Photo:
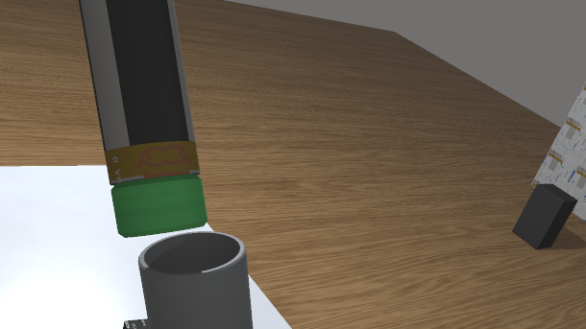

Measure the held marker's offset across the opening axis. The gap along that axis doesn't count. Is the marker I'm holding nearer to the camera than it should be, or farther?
It's nearer than it should be.
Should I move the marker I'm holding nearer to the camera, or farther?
I should move it farther.
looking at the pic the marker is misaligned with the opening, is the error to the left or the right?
to the left
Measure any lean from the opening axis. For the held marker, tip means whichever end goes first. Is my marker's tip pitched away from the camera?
No.
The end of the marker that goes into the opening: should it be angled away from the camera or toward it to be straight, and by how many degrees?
Away from the camera, 20°
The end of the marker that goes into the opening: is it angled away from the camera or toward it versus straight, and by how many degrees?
Toward the camera, 20°
